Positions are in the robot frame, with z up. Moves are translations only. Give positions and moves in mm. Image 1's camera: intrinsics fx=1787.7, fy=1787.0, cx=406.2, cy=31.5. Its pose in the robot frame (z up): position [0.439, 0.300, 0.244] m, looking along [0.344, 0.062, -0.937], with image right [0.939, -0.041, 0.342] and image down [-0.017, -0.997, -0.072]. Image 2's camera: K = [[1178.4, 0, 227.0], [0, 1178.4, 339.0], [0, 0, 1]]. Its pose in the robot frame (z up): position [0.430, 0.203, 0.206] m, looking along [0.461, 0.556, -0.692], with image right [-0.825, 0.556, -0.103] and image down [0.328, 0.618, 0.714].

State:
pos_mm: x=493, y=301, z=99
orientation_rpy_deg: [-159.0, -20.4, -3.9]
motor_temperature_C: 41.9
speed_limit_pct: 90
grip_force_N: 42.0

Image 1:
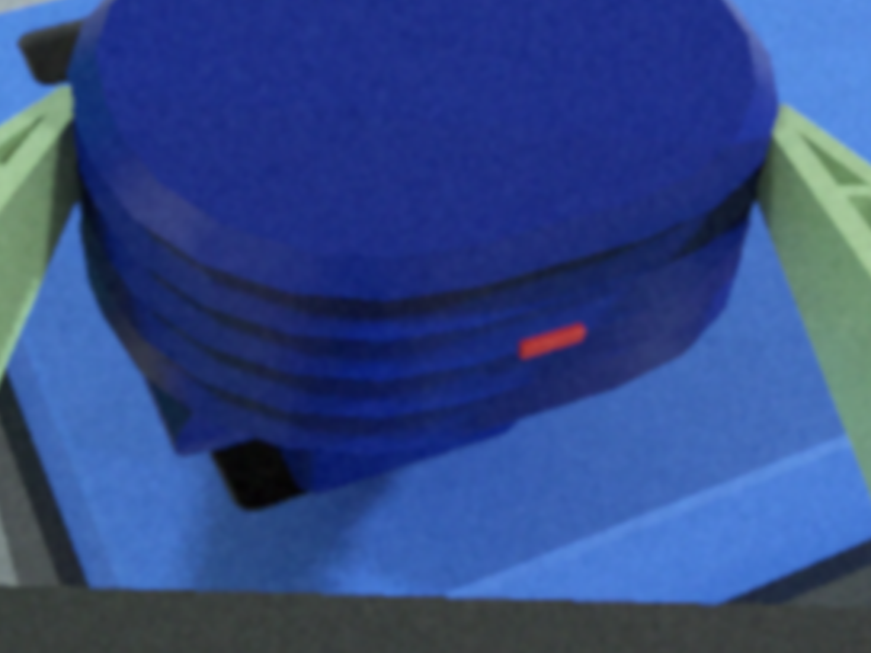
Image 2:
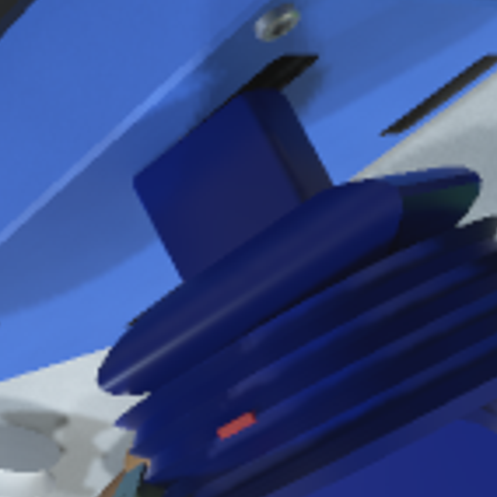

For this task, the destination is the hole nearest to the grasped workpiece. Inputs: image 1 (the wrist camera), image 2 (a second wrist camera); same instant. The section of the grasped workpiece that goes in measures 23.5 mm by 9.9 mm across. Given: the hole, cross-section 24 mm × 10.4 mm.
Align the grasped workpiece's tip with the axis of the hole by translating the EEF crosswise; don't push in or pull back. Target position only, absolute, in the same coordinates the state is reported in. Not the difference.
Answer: x=488, y=301, z=97
